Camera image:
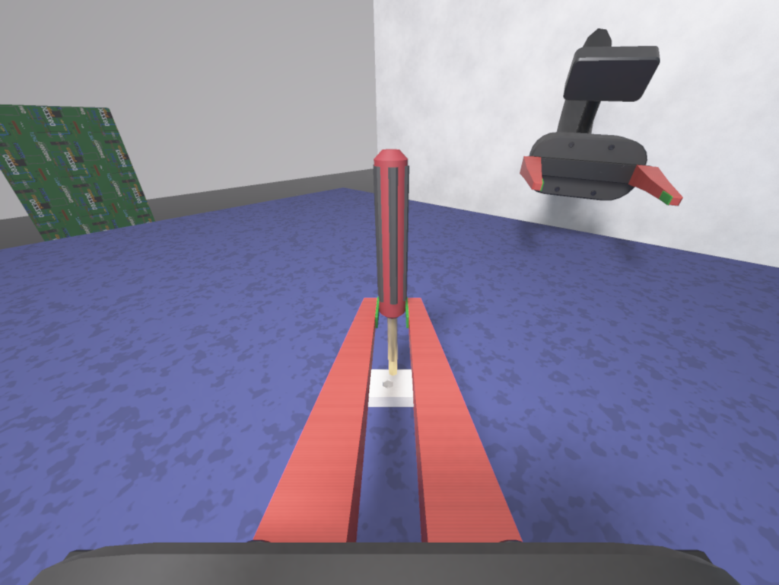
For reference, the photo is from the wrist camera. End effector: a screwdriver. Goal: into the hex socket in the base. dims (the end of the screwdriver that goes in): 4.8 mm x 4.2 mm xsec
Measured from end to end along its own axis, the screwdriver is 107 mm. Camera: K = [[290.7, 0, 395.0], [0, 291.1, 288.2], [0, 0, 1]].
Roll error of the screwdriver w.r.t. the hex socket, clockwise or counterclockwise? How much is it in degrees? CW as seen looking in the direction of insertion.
Hard to tell from this view: probably between 21 degrees clockwise and 12 degrees counterclockwise. A closer look or another angle would help.
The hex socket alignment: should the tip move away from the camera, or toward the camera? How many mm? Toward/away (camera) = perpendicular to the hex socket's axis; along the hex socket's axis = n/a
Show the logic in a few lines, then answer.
Tip at [392, 372], hex socket at [387, 383]
Gap along the axis ≈ 4.2 mm
Pushed straight in, it lands at [392, 378]
Its miss has a component of 4.9 px away from the camera
Scale that way ≈ 1.44 px/mm
Offset = 4.9 / 1.44 = 3.4 mm
Final answer: 3.4 mm toward
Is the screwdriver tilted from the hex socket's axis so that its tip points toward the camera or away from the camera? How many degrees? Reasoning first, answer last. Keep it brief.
If it were straight, the screwdriver would be seen about 45° from end-on
It's seen about 45° from end-on
Its upper end leans 45 - 45 = 0°
Final answer: 0 degrees
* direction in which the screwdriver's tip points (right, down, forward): [0.00, 0.87, 0.49]
